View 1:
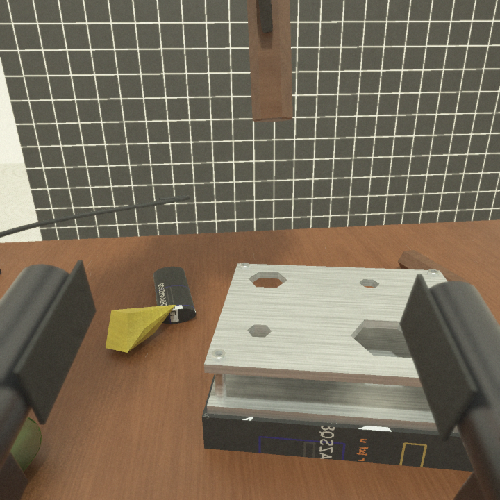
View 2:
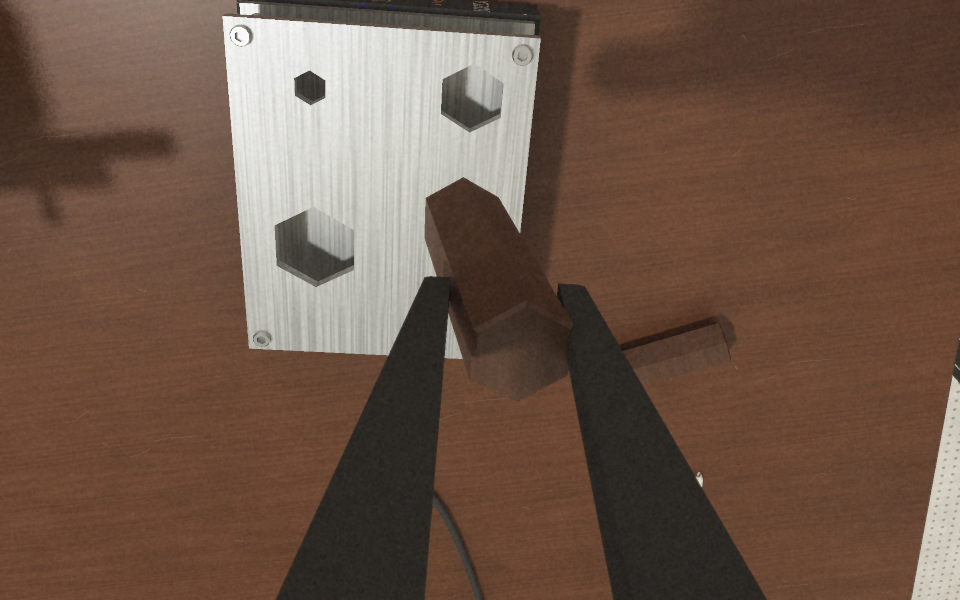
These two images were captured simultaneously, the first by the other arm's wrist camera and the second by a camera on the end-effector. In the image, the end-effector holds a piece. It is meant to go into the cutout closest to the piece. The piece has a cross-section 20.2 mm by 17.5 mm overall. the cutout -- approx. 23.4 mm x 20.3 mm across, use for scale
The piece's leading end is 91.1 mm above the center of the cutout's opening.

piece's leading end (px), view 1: [272, 120]
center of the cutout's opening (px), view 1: [267, 279]
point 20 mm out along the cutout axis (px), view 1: [267, 248]
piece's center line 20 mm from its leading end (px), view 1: [271, 78]
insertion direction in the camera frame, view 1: [0.01, 0.92, 0.39]
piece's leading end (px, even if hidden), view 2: [460, 216]
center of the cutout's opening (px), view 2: [471, 98]
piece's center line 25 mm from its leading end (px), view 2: [479, 259]
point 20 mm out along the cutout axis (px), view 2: [472, 116]
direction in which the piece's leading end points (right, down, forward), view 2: [-0.18, -0.45, 0.87]
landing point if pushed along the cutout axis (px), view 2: [461, 105]
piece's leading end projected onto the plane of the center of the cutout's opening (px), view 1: [271, 282]
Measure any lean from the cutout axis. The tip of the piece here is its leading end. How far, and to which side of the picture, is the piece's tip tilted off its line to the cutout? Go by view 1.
3° to the right
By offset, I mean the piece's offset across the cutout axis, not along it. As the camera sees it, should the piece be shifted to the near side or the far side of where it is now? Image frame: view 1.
the far side
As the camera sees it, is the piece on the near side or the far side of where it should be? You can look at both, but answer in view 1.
the near side
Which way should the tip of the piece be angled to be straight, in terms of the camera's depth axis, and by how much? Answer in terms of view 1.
Away from the camera, 9°
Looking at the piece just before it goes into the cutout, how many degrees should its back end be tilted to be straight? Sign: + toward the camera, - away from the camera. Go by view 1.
+9°
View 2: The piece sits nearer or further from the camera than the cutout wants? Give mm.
Further, 2.2 mm.
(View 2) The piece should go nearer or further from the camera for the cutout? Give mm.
Nearer, 2.2 mm.
